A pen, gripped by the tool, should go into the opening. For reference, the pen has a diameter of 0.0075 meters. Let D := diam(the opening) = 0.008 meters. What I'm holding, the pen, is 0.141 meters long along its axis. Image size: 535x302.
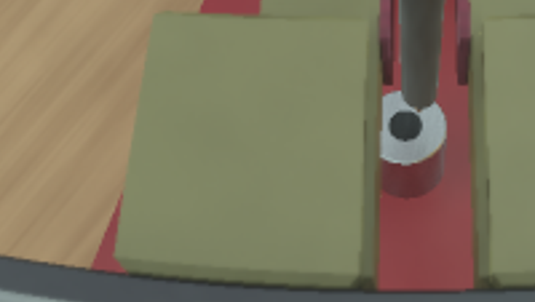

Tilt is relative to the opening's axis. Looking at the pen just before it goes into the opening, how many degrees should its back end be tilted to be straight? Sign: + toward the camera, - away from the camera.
-7.5°
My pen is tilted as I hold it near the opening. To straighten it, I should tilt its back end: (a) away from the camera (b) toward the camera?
a
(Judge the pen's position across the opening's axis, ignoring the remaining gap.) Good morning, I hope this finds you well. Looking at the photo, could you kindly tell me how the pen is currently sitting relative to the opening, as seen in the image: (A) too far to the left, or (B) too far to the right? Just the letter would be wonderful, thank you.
B
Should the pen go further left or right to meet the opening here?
left
